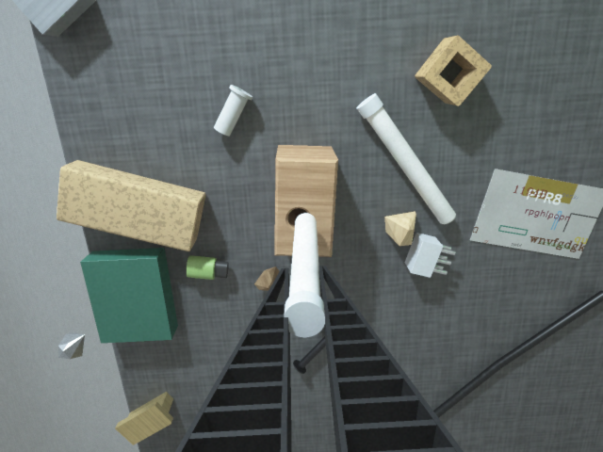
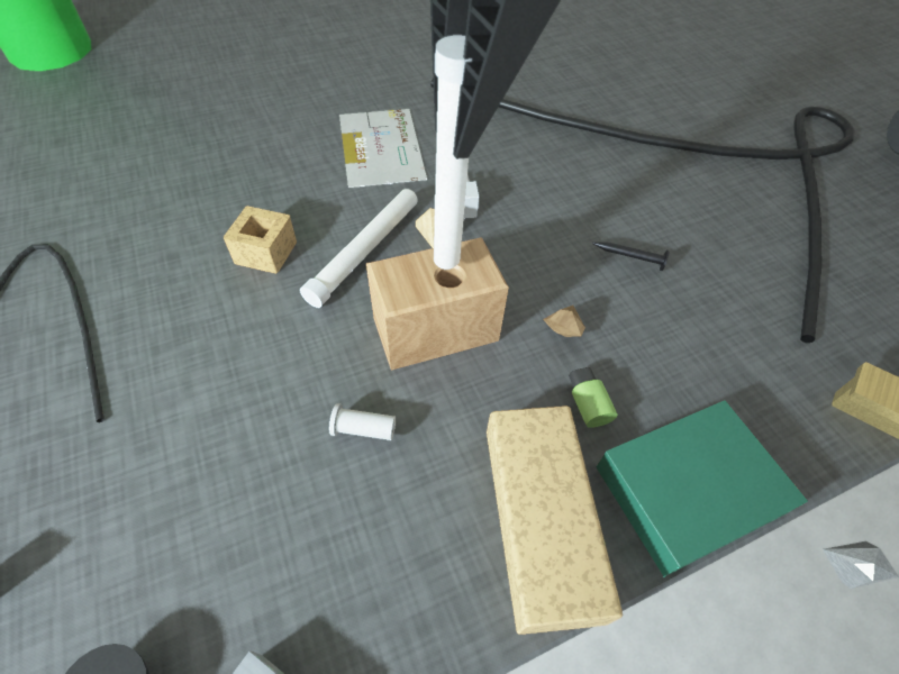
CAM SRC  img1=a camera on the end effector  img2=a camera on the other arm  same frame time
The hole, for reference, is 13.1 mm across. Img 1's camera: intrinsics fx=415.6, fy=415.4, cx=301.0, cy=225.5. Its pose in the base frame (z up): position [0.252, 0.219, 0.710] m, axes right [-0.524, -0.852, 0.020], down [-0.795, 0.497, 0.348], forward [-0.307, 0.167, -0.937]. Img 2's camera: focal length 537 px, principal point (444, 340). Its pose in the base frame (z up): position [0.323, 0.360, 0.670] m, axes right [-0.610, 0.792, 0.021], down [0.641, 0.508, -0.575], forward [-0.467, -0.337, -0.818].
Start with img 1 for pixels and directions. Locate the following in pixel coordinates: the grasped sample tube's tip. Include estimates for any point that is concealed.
(305, 222)
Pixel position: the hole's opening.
(298, 219)
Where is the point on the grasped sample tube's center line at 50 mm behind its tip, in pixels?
(305, 259)
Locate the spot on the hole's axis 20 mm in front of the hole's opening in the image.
(299, 231)
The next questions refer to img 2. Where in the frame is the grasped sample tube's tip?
(446, 260)
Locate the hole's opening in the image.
(450, 275)
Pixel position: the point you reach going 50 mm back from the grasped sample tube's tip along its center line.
(451, 175)
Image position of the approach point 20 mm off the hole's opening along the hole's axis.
(451, 245)
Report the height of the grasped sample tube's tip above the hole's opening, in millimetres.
6.7 mm
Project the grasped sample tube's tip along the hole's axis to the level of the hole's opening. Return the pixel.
(446, 269)
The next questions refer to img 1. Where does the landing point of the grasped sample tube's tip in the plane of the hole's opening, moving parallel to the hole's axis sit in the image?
(305, 218)
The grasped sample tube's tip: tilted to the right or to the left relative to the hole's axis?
Right
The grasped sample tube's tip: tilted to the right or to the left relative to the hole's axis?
Right
